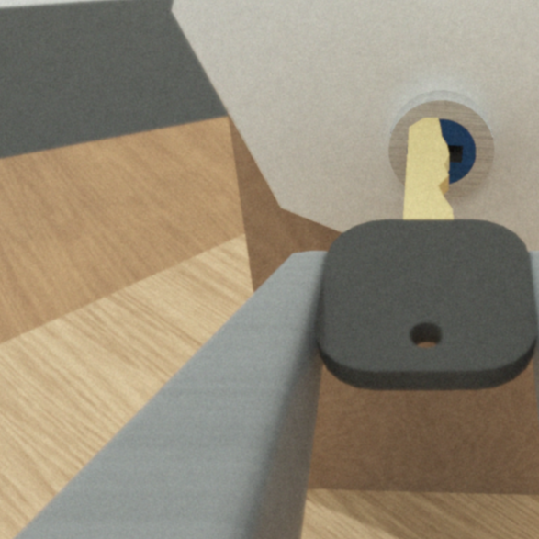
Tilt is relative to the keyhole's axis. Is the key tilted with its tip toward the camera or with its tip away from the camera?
It's tilted 10.0° with its tip toward the camera.

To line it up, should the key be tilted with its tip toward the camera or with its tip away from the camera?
Tilt it 10.0° with its tip away from the camera.

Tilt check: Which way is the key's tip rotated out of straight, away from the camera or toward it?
The tip is rotated 10.0° toward the camera.

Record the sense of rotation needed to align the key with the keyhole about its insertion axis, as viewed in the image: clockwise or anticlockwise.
clockwise

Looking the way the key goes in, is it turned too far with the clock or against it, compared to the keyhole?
Against it

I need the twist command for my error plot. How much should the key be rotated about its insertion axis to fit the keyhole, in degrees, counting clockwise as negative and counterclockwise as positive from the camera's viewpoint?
-4.1°

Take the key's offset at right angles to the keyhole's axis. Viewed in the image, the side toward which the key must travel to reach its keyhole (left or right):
Right

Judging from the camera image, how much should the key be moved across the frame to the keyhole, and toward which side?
2 mm toward the right

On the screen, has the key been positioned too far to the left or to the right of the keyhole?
It has been positioned too far to the left.

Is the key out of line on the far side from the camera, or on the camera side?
On the camera side, 9 mm.

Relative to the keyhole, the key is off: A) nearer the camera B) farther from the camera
A

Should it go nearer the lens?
No
